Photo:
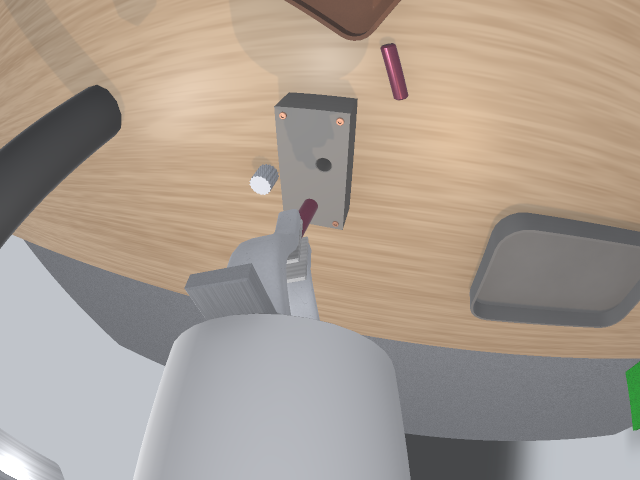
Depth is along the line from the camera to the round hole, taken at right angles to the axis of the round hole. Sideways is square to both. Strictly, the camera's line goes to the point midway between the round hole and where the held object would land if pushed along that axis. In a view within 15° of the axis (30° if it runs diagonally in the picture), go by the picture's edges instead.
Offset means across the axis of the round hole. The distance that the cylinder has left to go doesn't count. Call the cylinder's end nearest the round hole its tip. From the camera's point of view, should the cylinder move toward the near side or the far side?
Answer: Toward the near side.
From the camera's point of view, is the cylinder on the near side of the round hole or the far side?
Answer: The far side.
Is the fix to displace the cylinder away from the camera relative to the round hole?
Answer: No
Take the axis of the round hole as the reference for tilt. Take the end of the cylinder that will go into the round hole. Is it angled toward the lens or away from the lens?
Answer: Away from the lens
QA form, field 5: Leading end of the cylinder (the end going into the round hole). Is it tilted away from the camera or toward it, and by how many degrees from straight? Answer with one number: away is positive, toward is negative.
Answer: 4°
